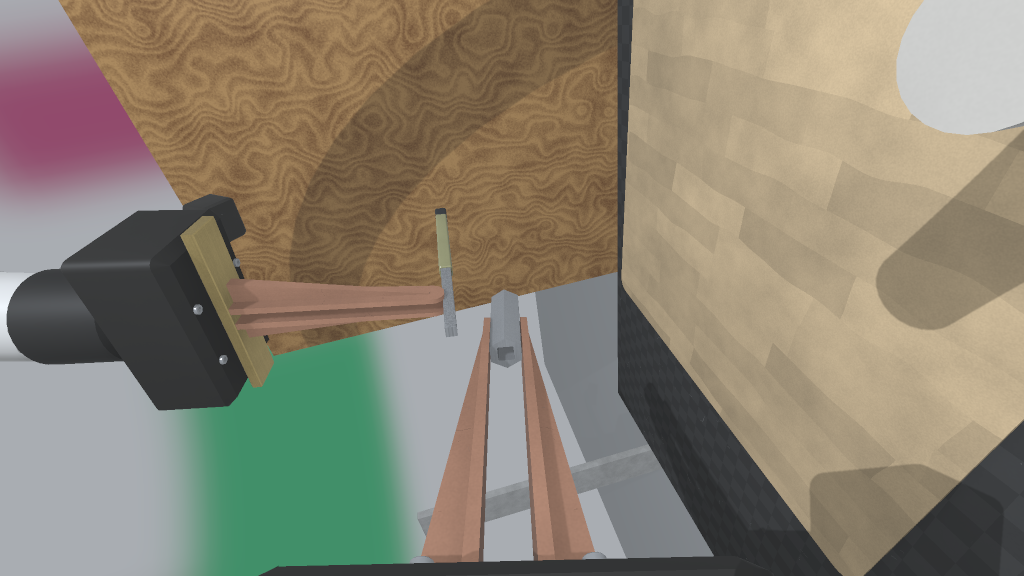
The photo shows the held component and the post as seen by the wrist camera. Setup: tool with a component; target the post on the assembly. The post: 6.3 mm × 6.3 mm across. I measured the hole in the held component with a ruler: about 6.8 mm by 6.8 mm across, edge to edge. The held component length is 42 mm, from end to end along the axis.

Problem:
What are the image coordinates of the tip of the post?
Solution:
[451, 332]
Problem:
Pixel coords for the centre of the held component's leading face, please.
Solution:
[505, 302]
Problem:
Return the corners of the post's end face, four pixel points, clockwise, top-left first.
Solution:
[444, 328], [456, 326], [457, 335], [446, 337]
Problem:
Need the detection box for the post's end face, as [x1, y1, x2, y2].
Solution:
[444, 326, 457, 337]
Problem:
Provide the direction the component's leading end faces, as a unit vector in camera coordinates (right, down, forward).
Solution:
[-0.02, -0.47, 0.88]
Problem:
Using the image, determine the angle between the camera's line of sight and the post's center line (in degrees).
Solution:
41°
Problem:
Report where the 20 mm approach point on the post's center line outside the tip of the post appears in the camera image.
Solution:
[453, 358]
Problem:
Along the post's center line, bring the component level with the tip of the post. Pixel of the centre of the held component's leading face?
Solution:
[503, 296]
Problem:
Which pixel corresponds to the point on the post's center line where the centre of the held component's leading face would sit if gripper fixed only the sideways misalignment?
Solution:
[451, 338]
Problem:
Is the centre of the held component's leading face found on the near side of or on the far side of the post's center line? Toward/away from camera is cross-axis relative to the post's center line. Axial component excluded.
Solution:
Near side
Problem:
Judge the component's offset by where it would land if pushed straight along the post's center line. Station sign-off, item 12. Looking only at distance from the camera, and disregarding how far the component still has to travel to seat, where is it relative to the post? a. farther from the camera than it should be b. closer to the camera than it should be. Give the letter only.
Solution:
b
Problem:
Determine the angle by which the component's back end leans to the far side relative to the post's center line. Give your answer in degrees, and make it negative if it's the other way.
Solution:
-7
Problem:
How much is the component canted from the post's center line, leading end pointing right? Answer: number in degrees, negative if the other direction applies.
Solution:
8
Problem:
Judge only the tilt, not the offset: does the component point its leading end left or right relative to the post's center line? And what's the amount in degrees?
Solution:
Right, 8°
